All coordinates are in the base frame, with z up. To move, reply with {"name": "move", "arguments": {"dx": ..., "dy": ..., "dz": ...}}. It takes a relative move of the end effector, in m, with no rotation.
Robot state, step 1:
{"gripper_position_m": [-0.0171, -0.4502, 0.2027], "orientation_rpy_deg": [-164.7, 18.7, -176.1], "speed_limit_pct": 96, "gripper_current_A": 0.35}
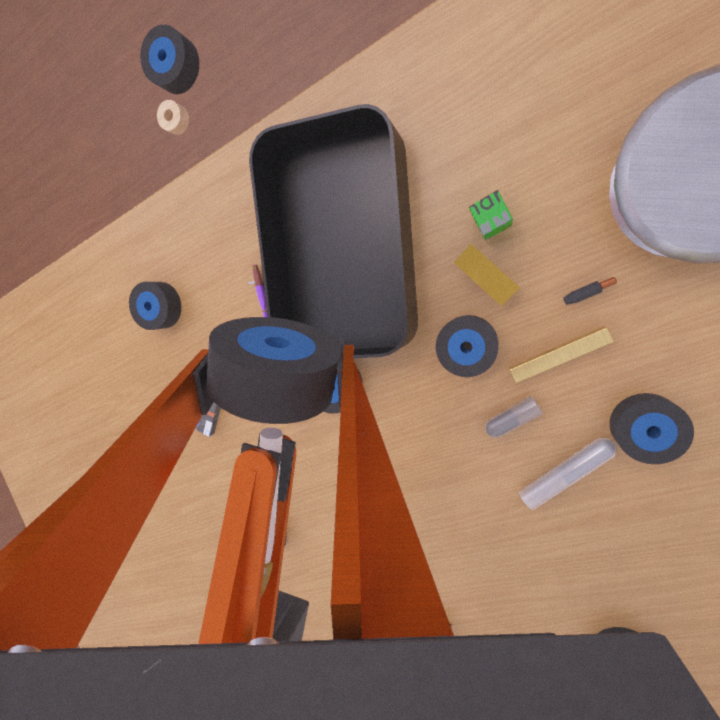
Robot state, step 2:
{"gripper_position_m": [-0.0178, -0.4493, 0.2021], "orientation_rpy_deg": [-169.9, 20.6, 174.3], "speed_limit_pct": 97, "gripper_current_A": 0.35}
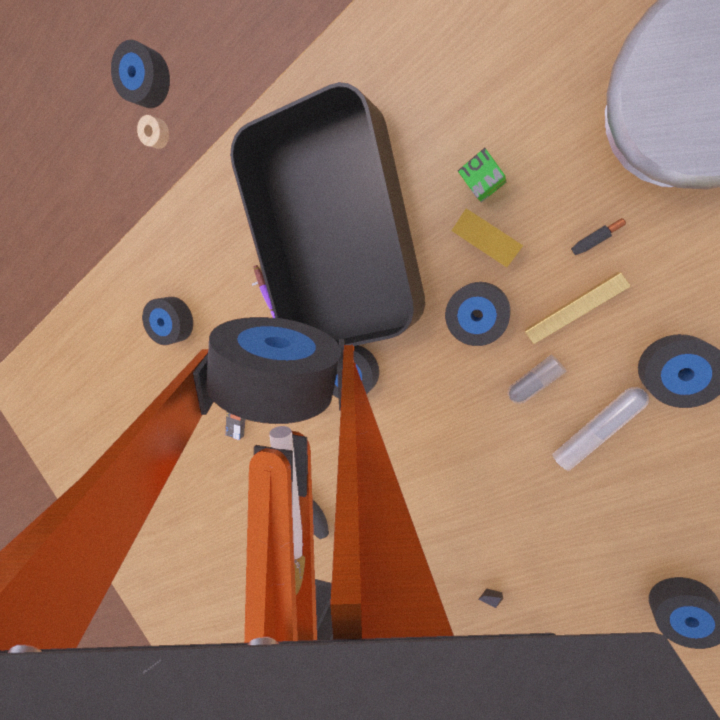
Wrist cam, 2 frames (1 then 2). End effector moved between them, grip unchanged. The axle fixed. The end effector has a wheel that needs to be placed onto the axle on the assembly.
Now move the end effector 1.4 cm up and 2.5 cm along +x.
{"name": "move", "arguments": {"dx": 0.0250, "dy": 0.0000, "dz": 0.0140}}
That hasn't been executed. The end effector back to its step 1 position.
{"name": "move", "arguments": {"dx": 0.0007, "dy": -0.0009, "dz": 0.0006}}
